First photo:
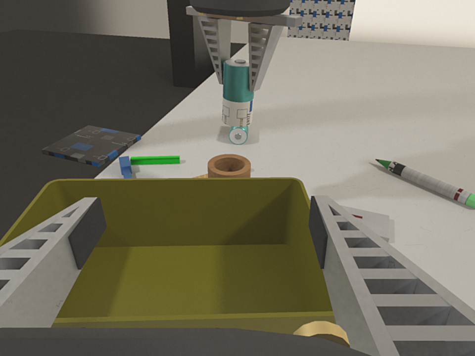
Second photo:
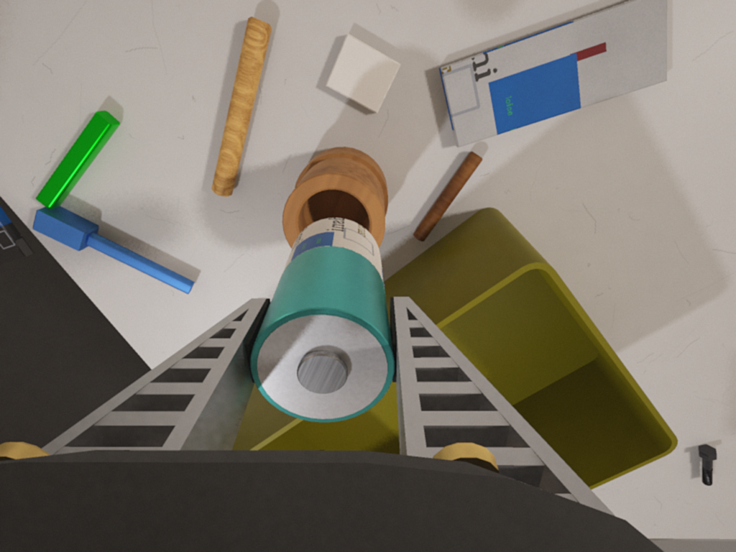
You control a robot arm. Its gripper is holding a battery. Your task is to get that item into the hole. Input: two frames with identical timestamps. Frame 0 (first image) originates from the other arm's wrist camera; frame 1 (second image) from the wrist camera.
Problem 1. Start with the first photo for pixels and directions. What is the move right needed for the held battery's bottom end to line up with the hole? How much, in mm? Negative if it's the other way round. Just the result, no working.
-6
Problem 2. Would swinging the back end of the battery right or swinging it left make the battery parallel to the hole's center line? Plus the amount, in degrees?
Left, 2 degrees
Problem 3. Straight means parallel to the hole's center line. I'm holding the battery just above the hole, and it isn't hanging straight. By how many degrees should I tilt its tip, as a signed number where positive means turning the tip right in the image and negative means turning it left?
2°
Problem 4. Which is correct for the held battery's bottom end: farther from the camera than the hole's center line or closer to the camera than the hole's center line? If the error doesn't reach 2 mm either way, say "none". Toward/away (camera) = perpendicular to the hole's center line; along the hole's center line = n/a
none
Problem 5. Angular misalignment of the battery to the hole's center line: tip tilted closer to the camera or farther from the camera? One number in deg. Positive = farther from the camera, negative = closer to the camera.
1
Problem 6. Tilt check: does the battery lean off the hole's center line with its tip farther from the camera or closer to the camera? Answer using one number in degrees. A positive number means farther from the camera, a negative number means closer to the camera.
1
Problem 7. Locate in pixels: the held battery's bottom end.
(236, 120)
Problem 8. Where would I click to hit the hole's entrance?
(229, 163)
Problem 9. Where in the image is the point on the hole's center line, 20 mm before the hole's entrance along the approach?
(229, 144)
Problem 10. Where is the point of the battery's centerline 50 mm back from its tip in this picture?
(240, 62)
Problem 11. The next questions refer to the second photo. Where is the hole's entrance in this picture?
(333, 225)
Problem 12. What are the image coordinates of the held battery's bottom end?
(336, 260)
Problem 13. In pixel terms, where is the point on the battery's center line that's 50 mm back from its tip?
(322, 370)
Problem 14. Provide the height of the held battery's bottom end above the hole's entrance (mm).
43 mm
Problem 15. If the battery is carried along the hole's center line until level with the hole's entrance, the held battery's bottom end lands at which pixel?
(346, 215)
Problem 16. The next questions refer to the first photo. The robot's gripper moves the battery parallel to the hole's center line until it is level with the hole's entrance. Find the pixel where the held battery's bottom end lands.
(236, 163)
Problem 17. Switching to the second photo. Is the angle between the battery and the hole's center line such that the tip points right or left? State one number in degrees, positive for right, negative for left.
-2
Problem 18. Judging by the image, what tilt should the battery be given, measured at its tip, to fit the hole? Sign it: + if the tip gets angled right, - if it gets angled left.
2°
